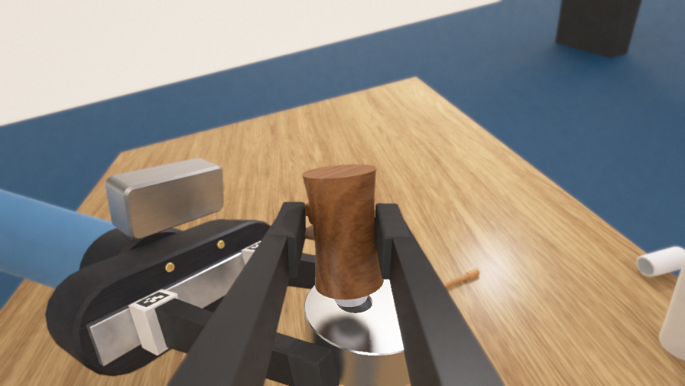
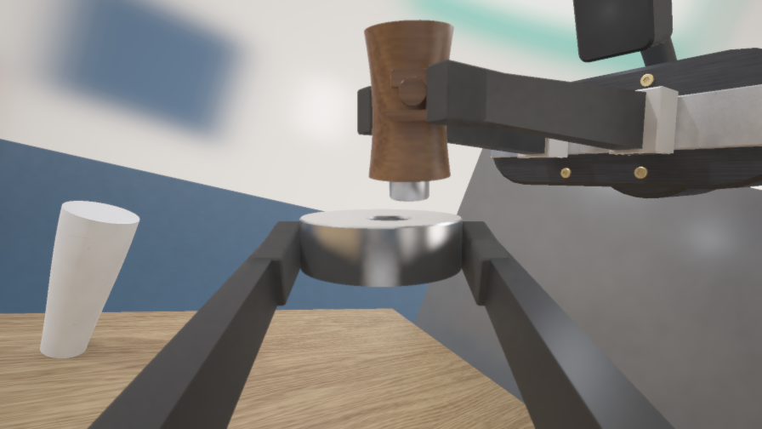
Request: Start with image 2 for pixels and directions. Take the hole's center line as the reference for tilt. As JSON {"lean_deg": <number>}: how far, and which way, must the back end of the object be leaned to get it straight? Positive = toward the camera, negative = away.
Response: {"lean_deg": -8}
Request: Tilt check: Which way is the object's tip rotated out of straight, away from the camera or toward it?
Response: The tip is rotated 8° away from the camera.
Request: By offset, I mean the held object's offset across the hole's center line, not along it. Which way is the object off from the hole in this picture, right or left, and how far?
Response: Right, 6.4 mm
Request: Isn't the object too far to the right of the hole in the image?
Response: Yes
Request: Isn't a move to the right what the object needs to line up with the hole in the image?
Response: No
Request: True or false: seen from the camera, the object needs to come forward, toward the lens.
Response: True
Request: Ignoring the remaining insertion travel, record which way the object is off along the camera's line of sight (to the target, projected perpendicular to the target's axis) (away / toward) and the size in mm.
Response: Away, 2.7 mm
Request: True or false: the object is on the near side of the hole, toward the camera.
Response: False
